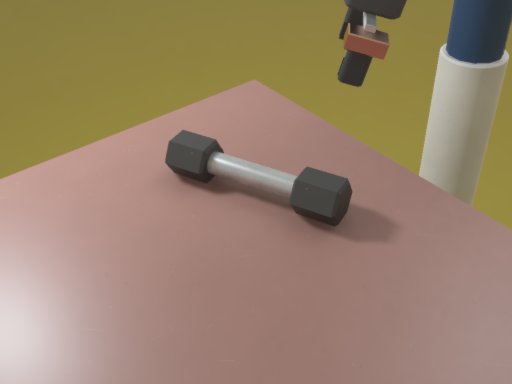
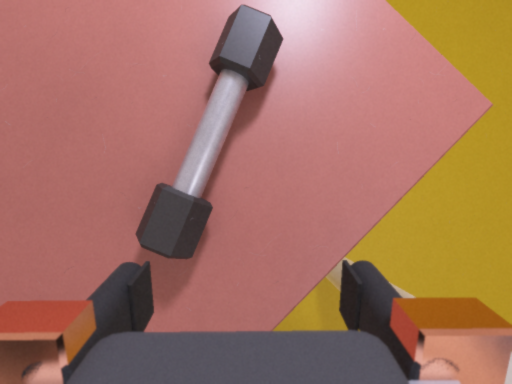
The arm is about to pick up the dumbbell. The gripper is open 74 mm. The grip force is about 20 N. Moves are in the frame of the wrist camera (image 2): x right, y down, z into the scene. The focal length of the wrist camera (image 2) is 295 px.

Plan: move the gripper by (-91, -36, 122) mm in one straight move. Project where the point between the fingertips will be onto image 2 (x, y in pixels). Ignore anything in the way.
(138, 192)

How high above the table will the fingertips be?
15 mm

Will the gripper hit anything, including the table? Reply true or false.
true

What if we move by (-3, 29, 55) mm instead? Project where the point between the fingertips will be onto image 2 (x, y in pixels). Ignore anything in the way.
(245, 305)

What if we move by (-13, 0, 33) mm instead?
(223, 265)

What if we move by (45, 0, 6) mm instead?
(356, 281)

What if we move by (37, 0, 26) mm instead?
(325, 268)

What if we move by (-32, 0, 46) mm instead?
(191, 259)

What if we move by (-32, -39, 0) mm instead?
(166, 186)

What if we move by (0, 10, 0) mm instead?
(246, 310)

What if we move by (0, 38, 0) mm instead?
(246, 381)
